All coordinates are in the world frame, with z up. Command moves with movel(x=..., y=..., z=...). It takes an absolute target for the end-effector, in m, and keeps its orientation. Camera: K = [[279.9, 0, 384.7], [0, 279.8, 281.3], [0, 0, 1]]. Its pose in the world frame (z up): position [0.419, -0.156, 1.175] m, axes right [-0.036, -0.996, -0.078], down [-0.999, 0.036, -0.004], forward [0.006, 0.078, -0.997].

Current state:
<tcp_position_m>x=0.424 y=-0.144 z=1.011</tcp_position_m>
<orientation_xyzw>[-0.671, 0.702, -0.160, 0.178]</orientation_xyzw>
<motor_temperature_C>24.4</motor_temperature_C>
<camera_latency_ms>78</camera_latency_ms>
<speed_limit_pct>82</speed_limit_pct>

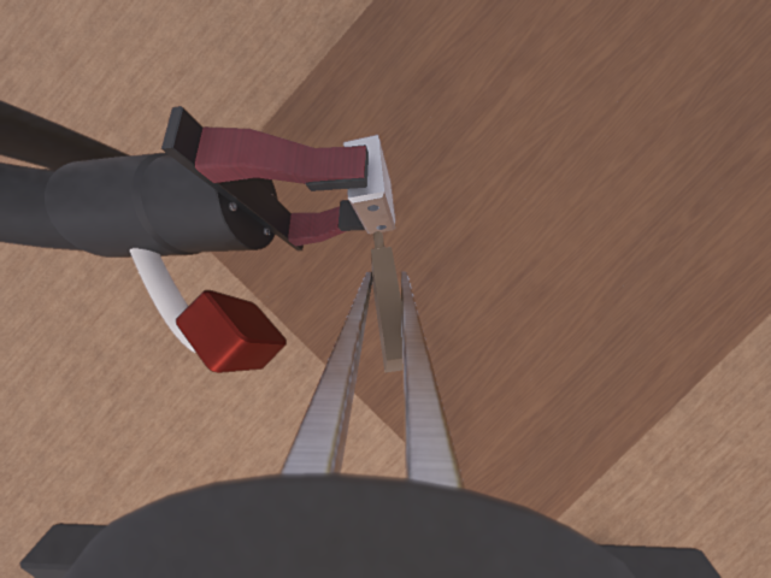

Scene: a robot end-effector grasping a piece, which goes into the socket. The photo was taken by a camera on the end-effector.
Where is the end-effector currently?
x=0.424 y=-0.144 z=1.011

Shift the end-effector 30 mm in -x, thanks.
movel(x=0.394, y=-0.144, z=1.011)

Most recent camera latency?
78 ms
